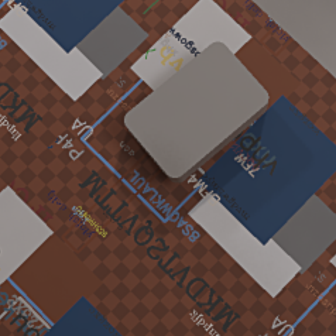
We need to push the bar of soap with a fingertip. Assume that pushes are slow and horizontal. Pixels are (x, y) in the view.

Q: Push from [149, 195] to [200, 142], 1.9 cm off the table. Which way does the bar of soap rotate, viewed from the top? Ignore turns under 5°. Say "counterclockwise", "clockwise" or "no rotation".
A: counterclockwise
